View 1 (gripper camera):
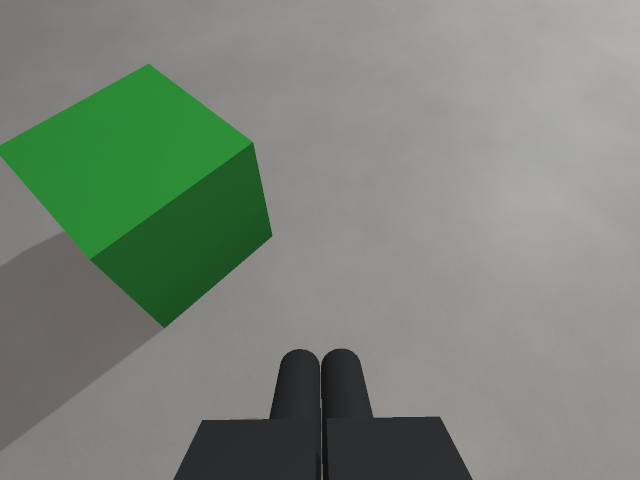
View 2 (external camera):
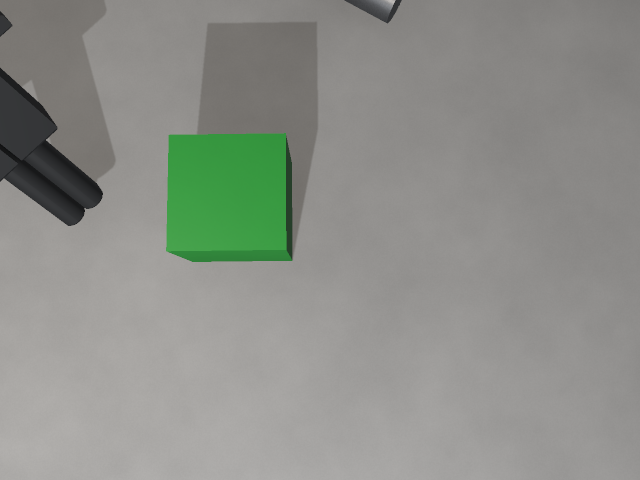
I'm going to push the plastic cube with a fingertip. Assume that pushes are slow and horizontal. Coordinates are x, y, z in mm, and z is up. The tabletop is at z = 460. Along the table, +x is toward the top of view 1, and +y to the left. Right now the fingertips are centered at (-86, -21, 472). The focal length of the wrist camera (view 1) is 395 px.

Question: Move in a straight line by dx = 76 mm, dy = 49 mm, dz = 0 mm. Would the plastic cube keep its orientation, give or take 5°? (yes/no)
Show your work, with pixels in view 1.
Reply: The push goes from (320, 380) to (204, 195).
In view 1, it goes mostly up.
The center of mass is at (156, 199). Projected to the push's height, it's at (171, 223).
The push's line passes right of the center of mass.
Pushing up, right of the center of mass, turns it counterclockwise.
Answer: no
